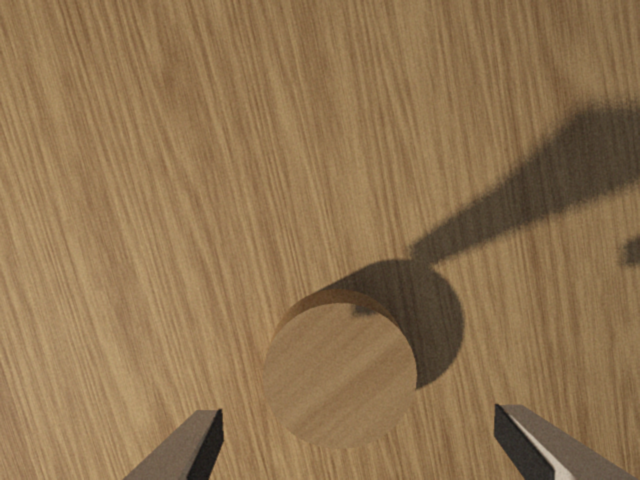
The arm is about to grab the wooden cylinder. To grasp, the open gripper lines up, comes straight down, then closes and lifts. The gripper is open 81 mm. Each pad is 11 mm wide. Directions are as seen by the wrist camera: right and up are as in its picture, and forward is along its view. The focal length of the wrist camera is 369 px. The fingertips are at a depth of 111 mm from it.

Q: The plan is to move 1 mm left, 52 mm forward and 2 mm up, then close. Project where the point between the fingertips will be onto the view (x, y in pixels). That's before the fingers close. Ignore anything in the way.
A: (343, 359)

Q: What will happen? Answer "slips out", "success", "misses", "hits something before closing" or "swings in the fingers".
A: success

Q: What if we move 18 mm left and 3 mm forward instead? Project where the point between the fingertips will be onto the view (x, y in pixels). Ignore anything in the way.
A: (297, 414)

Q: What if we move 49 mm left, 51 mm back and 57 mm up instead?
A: (92, 227)

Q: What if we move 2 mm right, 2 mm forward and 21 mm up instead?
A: (363, 349)
